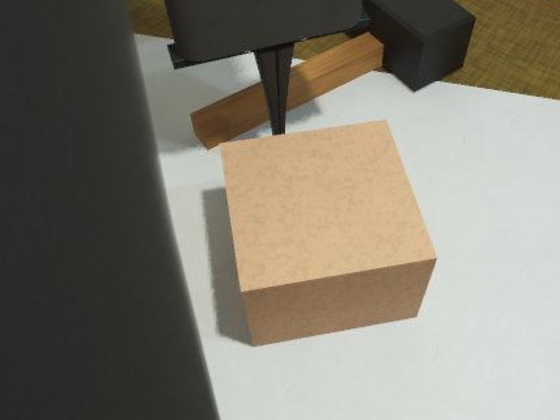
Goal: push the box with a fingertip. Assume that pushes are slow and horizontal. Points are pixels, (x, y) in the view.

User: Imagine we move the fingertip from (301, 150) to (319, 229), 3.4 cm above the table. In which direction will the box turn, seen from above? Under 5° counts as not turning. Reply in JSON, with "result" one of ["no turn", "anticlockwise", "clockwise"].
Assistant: {"result": "no turn"}
